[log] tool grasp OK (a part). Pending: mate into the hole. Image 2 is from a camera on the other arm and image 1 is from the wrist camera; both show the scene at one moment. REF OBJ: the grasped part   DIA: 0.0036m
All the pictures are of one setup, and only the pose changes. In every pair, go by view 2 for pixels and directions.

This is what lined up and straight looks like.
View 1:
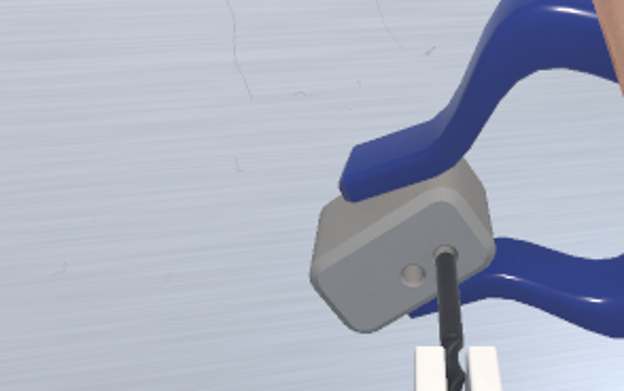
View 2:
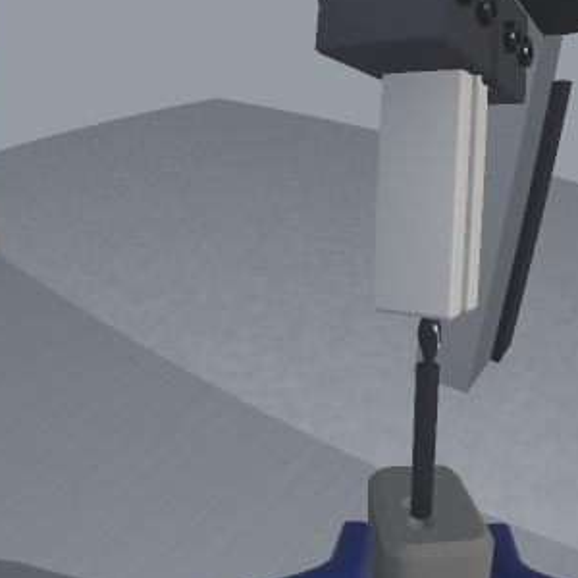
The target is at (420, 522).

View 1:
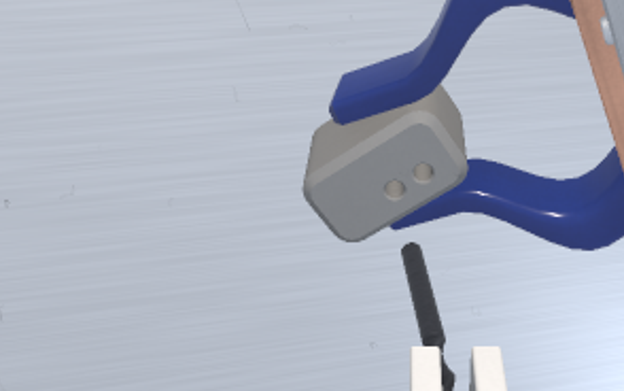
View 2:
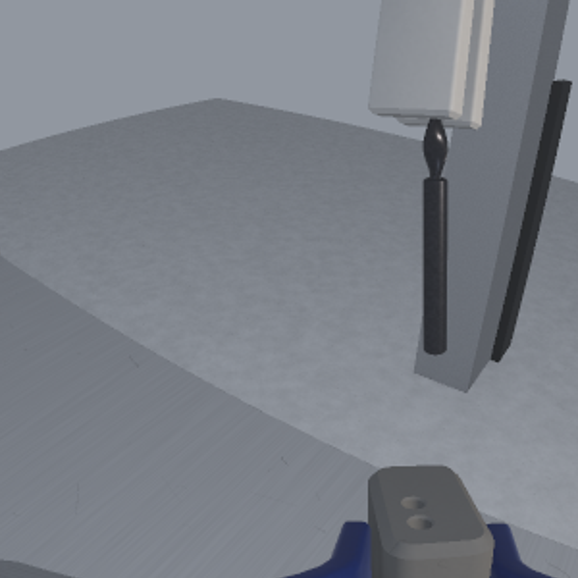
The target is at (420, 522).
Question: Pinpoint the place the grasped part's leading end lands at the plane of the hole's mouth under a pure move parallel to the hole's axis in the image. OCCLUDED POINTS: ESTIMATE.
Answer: (426, 515)
